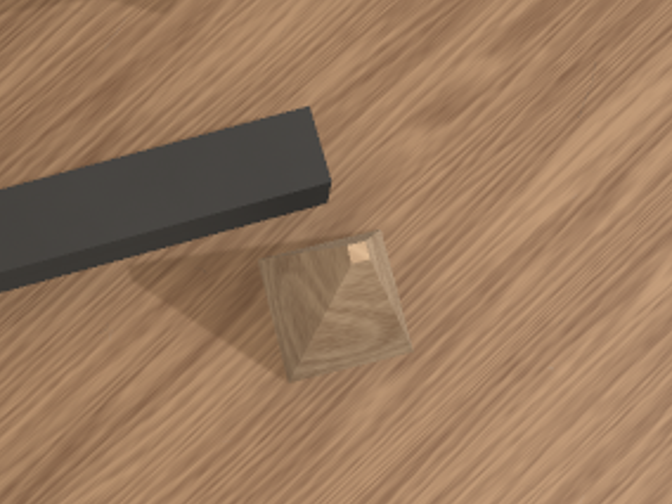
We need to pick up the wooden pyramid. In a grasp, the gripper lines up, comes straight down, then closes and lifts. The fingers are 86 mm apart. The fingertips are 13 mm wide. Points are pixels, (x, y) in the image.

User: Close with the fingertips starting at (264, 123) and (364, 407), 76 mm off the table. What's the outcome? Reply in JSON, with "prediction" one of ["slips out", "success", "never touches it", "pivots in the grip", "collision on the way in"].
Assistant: {"prediction": "success"}
